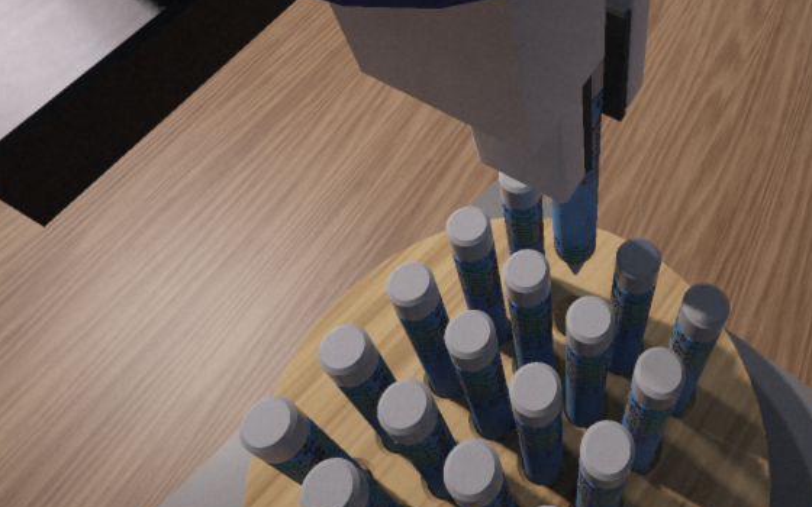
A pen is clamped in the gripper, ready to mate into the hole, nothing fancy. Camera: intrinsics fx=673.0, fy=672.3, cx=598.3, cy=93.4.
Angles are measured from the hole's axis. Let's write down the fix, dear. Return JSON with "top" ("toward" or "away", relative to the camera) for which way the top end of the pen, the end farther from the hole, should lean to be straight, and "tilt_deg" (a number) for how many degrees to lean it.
{"top": "away", "tilt_deg": 5}
